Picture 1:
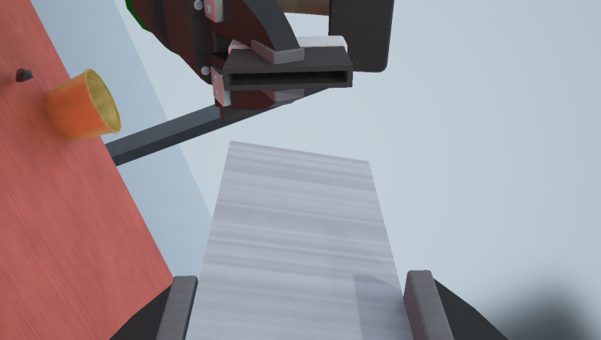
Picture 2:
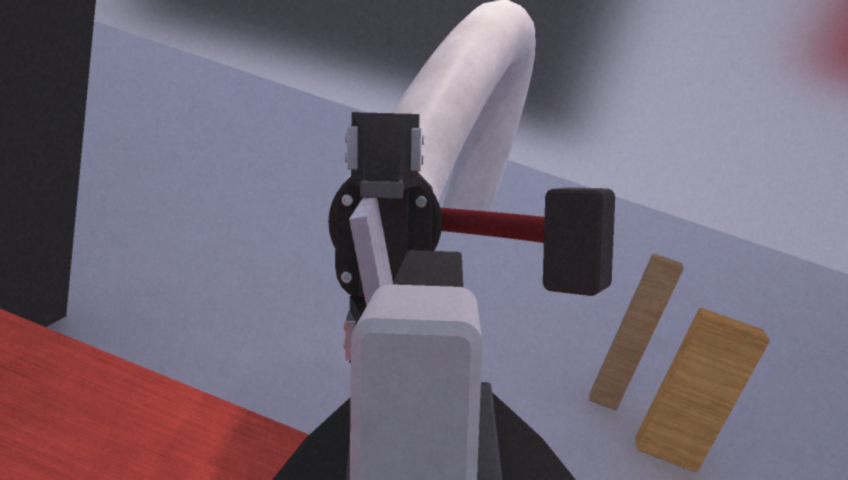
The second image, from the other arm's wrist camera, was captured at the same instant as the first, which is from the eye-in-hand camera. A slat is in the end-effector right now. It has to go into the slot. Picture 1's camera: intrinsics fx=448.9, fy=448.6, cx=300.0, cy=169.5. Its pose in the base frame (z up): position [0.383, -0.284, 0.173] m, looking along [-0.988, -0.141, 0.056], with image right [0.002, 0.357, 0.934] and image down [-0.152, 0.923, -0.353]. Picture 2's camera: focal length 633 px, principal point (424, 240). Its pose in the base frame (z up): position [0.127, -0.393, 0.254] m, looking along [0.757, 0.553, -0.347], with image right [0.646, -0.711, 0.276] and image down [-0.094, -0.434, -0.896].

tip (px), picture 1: (299, 155)
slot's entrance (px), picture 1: (288, 78)
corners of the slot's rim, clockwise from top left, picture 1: (227, 73), (347, 70), (347, 82), (229, 85)
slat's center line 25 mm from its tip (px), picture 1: (300, 201)
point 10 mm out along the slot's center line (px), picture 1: (288, 85)
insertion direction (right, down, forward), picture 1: [-0.02, -0.48, 0.88]
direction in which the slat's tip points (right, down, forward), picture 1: [-0.01, -0.56, 0.83]
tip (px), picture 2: (376, 315)
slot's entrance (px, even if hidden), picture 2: (430, 399)
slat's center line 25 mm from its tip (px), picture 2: (379, 291)
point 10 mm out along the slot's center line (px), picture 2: (432, 378)
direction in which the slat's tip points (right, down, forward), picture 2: [0.05, 0.14, -0.99]
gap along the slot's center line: 41 mm
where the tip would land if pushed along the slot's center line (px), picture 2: (347, 377)
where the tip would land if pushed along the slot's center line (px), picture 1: (297, 111)
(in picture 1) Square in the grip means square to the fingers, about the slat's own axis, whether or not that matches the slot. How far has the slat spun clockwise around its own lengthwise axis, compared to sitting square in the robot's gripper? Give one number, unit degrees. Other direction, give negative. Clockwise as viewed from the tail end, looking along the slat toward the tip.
+12
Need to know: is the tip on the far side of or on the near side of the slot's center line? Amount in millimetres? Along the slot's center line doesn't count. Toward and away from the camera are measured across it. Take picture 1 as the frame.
14 mm to the far side
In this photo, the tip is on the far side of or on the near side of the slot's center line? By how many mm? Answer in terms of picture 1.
14 mm to the far side
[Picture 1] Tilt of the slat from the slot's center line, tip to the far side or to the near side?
near side
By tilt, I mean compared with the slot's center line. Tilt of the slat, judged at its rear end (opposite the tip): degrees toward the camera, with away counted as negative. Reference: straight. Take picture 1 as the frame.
-6°
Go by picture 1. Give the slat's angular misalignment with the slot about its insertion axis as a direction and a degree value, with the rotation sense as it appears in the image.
clockwise 12 deg
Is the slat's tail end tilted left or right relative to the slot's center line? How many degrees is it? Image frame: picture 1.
1° left
